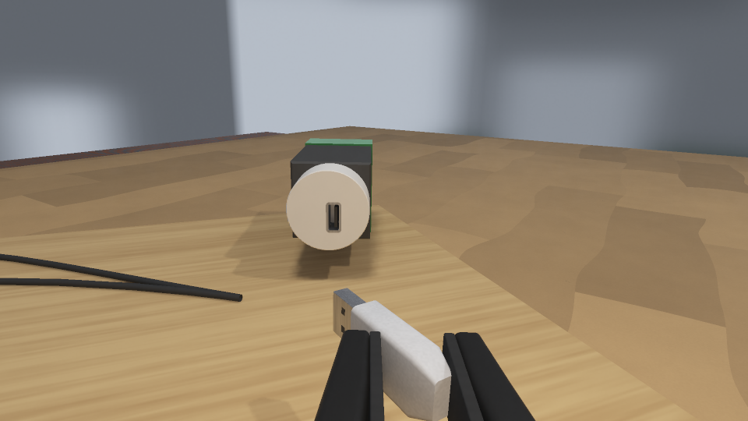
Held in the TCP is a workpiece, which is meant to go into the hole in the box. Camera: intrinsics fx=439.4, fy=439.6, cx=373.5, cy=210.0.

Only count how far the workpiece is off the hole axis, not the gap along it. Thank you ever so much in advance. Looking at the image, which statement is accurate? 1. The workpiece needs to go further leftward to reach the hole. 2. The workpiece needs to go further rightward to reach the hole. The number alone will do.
1
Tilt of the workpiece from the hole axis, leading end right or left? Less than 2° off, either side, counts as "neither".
left
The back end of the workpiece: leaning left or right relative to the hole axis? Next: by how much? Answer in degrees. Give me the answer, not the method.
right, 32°
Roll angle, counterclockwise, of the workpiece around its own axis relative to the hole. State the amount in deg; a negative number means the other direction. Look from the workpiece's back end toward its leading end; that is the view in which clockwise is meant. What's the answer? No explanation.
-1
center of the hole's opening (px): [333, 217]
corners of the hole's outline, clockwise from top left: [328, 204], [338, 204], [338, 230], [328, 230]
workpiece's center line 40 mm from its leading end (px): [437, 393]
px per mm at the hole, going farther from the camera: 2.1
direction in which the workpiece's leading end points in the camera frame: [-0.55, -0.24, 0.80]
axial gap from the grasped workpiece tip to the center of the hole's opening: 84.8 mm
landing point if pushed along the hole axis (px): [351, 217]
